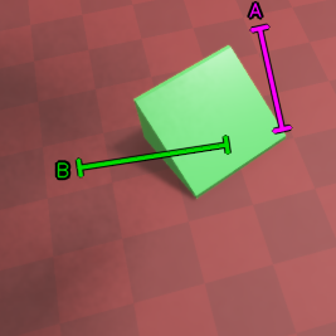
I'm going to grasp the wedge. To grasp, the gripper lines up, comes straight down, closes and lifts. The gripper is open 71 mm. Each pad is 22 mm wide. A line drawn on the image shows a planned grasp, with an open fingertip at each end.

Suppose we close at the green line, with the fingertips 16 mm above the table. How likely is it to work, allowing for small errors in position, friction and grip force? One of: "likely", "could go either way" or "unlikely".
unlikely
